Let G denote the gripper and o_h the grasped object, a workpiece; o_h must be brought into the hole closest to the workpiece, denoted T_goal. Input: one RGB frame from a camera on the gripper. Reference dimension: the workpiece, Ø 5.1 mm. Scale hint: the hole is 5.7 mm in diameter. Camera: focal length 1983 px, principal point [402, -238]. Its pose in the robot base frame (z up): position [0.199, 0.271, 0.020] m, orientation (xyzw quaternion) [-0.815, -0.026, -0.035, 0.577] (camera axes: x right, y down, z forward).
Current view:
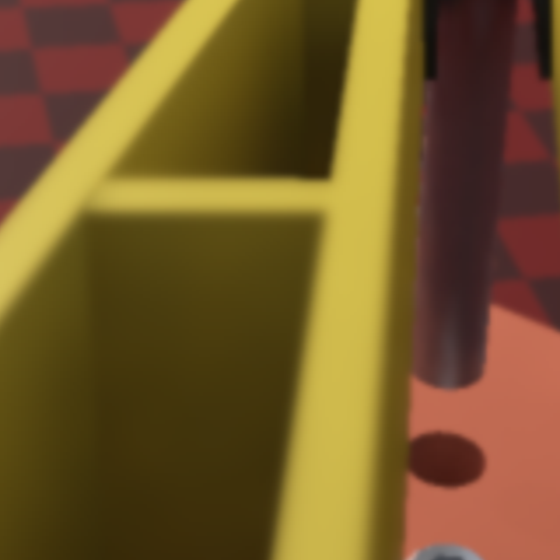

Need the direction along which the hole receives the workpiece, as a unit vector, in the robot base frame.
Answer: [0.00, 0.00, -1.00]
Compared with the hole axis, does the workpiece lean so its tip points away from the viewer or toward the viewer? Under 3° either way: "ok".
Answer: ok
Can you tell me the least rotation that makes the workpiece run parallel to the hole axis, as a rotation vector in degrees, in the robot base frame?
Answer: [0, 1, 0]
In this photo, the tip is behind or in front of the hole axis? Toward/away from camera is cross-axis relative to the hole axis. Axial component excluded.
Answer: In front
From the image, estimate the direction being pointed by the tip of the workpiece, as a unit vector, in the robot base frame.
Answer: [0.03, 0.00, -1.00]
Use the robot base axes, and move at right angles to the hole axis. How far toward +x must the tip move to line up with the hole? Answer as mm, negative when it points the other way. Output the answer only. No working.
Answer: +0.7
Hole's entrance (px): [444, 459]
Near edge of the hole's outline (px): [441, 487]
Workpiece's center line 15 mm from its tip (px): [463, 163]
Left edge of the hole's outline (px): [402, 453]
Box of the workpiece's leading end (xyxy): [407, 341, 485, 389]
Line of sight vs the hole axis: 51.5°
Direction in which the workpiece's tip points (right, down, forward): [-0.06, 0.94, 0.33]
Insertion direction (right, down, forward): [-0.09, 0.94, 0.33]
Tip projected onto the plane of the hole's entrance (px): [434, 470]
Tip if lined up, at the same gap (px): [456, 354]
